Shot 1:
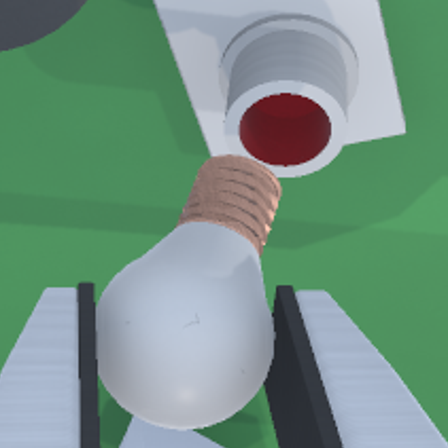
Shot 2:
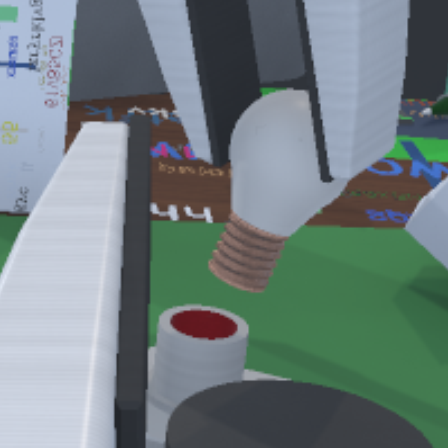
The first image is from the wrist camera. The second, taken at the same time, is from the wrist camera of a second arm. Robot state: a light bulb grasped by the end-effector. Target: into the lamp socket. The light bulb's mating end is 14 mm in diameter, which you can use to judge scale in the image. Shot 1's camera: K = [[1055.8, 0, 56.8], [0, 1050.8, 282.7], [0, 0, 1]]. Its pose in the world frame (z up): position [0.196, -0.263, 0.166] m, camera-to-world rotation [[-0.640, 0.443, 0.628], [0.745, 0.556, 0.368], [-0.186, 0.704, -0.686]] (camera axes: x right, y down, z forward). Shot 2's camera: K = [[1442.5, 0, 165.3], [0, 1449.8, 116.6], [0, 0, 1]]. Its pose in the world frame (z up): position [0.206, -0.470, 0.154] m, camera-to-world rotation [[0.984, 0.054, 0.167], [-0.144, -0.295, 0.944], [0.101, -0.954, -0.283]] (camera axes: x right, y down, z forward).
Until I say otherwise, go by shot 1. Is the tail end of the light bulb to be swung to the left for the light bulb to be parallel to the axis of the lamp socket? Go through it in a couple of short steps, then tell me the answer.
Leading end at [240, 181]
30 mm back along its center line: [182, 336]
If it were straight, that would be at [226, 318]
The difference has a component of 43.8 px to the left
At about 7.09 px/mm, that's 43.8 / 7.09 = 6.2 mm
Its tail end leans asin(6.2 / 30) = 12° that way, so its leading end points to the right
Answer: No
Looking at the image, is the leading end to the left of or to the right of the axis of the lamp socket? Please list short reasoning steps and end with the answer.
Leading end at [240, 181], lamp socket at [284, 130]
Gap along the axis ≈ 13.0 mm
Pushed straight in, it lands at [245, 132]
Its miss has a component of 38.6 px to the left
Scale that way ≈ 6.11 px/mm
Offset = 38.6 / 6.11 = 6.3 mm
Answer: Left
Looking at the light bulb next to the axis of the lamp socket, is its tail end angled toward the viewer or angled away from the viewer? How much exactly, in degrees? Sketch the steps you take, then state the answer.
If it were straight, the light bulb would be seen about 40° from end-on
It's seen about 53° from end-on
Its tail end leans 53 - 40 = 13° away from the viewer, so its leading end points toward the viewer
Answer: 13° away
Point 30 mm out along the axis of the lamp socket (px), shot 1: [276, 254]
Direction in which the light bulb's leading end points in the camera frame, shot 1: [0.37, -0.80, 0.47]
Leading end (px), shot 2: [236, 277]
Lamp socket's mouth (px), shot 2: [203, 324]
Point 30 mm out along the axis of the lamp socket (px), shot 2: [219, 195]
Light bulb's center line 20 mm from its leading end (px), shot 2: [273, 195]
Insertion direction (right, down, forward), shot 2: [-0.10, 0.95, 0.28]
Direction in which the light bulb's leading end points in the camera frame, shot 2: [-0.38, 0.90, 0.22]
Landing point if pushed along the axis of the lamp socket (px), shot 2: [229, 332]
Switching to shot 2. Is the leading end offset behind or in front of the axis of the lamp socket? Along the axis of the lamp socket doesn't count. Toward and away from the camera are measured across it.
In front
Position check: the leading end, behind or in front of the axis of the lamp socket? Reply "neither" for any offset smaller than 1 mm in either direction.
In front
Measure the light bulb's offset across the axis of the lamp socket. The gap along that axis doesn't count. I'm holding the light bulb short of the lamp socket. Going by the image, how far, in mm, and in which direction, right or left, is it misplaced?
5.7 mm, right
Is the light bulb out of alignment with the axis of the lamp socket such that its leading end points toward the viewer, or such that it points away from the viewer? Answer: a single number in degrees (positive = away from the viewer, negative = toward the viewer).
-4
